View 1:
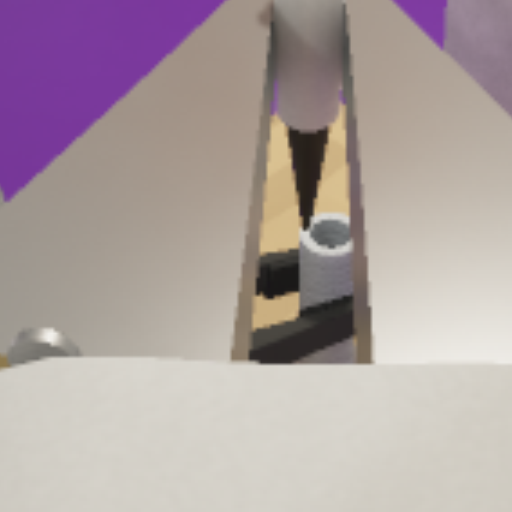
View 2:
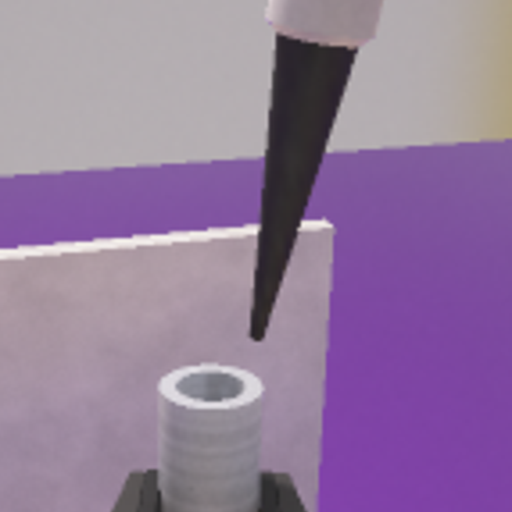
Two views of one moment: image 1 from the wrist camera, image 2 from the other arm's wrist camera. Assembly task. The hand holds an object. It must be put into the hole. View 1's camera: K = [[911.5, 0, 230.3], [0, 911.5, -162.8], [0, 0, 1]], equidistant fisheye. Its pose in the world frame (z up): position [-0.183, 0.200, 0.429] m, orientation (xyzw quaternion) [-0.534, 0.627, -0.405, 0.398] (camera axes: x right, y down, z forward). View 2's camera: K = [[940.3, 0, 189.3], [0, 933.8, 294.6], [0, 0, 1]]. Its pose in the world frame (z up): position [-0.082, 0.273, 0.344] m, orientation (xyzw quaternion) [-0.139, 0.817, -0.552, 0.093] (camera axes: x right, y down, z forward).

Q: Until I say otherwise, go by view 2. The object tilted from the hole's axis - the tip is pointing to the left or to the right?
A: Left
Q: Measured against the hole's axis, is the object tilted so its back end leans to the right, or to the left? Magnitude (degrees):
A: Right, 9°
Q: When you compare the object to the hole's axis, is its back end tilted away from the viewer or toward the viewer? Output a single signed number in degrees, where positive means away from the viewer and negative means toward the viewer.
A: -5
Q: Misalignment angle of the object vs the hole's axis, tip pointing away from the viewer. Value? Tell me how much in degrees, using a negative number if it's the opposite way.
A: 5
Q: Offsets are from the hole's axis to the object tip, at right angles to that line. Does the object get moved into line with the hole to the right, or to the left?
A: left
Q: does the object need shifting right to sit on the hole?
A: no
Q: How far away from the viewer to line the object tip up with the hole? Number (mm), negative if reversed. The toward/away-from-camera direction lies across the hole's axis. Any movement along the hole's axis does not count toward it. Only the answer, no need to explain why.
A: 8.5
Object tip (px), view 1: (306, 227)
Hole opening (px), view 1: (331, 233)
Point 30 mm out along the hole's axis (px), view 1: (335, 121)
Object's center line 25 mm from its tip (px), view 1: (307, 144)
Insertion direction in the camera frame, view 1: [0.03, 0.94, 0.34]
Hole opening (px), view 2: (210, 385)
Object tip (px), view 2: (256, 337)
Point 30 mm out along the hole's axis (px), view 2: (213, 147)
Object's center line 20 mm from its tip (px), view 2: (291, 168)
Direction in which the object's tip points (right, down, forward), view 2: [-0.15, 0.90, 0.41]
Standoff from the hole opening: 10.2 mm
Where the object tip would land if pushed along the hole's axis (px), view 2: (253, 418)
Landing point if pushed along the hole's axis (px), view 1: (305, 262)
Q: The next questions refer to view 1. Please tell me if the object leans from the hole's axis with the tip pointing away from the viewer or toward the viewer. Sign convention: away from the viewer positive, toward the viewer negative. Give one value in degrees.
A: 10
